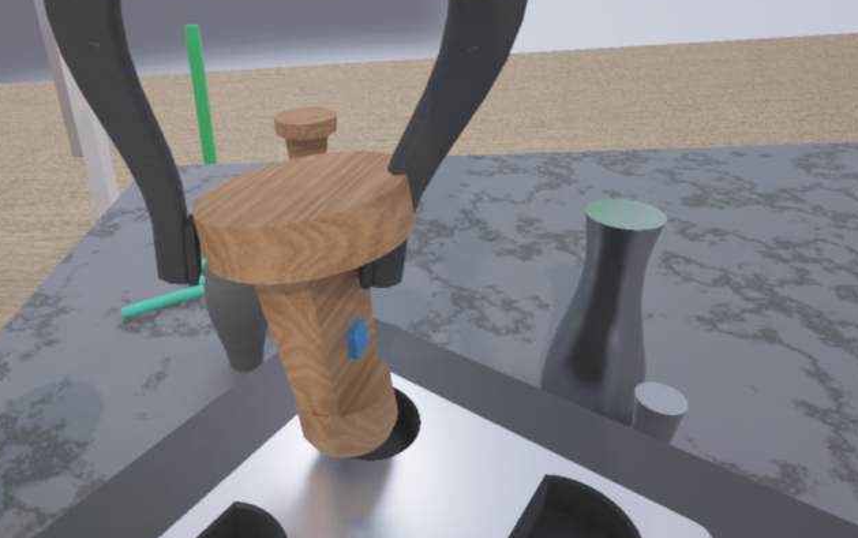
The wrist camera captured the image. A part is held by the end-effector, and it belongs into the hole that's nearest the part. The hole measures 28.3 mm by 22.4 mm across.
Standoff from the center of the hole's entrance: 3.5 mm
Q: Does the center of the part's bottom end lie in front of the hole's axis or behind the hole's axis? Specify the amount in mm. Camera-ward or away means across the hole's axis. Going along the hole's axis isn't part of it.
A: 6.6 mm in front
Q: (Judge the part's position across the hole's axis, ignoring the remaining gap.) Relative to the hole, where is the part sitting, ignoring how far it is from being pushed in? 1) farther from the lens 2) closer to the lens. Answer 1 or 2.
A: 2
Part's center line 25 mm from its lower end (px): [332, 347]
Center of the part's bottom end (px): [348, 425]
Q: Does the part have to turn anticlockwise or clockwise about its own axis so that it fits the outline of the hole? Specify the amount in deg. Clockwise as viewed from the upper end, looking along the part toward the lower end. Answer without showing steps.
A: 15° clockwise
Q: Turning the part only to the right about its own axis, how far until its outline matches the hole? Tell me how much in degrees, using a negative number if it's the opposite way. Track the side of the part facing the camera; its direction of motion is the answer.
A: -15
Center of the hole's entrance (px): [366, 416]
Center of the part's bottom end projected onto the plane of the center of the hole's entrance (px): [349, 434]
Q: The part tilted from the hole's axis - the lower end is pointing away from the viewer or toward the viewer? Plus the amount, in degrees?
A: 6° toward
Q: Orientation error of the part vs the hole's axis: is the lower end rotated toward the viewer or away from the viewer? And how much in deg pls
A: 6° toward
